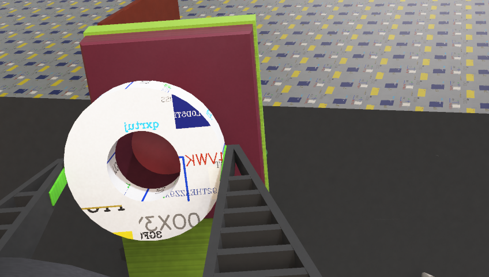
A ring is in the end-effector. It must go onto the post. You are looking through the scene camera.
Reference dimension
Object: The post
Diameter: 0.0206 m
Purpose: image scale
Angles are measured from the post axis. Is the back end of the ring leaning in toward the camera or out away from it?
toward
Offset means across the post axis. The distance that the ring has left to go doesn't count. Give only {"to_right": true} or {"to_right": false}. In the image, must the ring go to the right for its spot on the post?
{"to_right": true}
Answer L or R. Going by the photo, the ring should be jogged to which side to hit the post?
R
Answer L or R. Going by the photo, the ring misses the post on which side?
L
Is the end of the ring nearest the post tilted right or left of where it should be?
right
